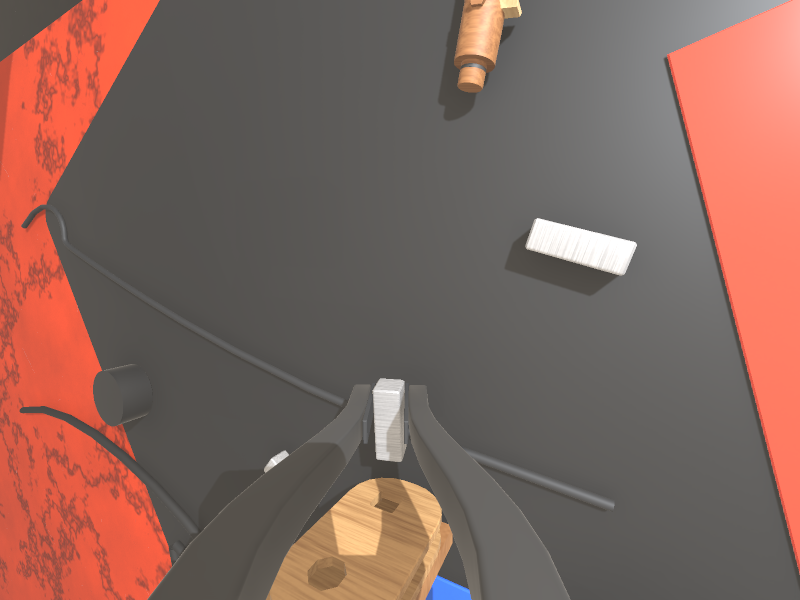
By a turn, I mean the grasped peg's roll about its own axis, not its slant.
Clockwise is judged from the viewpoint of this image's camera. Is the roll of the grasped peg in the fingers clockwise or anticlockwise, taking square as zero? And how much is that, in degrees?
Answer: clockwise, 10°
